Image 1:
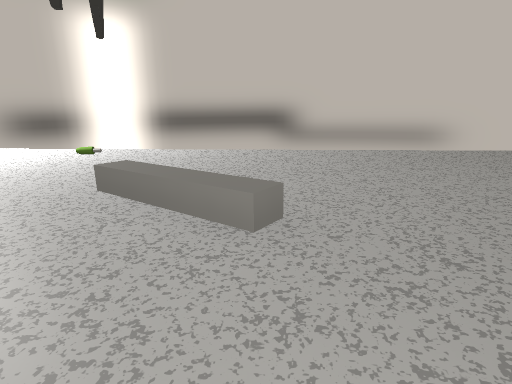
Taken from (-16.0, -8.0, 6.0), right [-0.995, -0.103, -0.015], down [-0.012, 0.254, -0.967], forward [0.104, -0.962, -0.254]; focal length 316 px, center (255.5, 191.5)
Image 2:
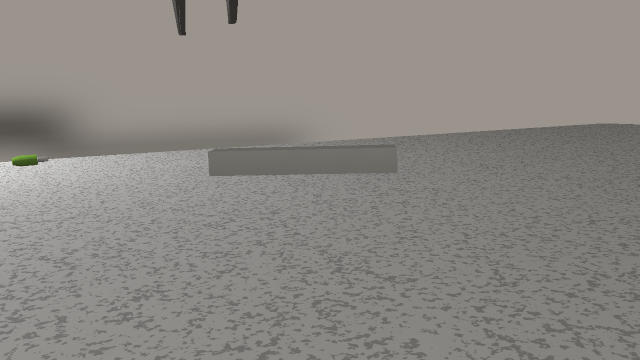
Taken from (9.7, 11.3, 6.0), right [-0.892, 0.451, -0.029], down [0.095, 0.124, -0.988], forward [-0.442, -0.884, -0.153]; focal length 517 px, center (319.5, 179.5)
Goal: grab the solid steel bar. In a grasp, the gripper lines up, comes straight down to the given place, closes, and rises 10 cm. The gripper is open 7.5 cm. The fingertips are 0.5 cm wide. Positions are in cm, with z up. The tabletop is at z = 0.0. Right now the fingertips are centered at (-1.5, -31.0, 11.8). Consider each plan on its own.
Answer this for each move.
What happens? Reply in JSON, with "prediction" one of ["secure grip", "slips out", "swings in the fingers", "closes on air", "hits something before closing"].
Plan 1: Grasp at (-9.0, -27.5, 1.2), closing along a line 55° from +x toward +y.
{"prediction": "secure grip"}
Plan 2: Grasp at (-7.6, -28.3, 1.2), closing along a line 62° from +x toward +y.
{"prediction": "secure grip"}
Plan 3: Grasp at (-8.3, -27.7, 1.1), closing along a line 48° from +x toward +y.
{"prediction": "secure grip"}
